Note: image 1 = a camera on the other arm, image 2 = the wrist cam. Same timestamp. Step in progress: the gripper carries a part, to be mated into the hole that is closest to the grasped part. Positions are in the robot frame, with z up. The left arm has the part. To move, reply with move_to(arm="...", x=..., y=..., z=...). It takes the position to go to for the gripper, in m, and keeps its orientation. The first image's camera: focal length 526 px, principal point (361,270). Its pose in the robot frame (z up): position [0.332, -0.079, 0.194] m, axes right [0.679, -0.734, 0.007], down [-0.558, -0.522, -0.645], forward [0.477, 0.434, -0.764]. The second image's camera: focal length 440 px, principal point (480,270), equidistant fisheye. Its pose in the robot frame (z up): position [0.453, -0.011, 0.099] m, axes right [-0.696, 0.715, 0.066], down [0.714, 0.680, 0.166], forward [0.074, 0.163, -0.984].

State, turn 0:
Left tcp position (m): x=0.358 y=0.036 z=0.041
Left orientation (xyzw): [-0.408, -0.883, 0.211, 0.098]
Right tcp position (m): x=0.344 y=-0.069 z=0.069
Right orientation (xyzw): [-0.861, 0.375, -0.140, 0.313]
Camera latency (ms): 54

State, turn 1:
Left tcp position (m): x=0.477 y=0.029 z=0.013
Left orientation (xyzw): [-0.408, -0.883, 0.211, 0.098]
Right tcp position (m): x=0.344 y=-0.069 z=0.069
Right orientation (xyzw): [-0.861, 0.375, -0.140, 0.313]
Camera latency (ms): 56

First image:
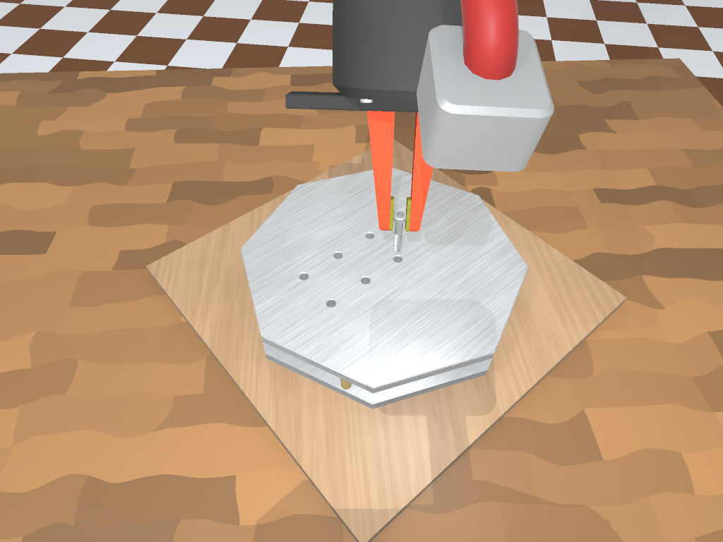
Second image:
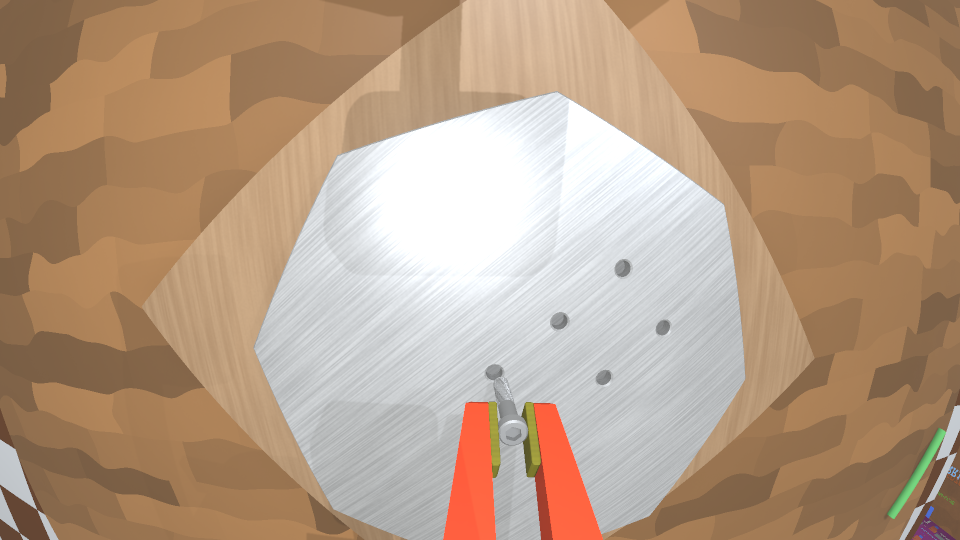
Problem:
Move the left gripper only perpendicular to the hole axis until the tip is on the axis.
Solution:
move_to(arm="left", x=0.478, y=0.028, z=0.013)
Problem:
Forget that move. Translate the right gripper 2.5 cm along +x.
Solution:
move_to(arm="right", x=0.369, y=-0.069, z=0.069)
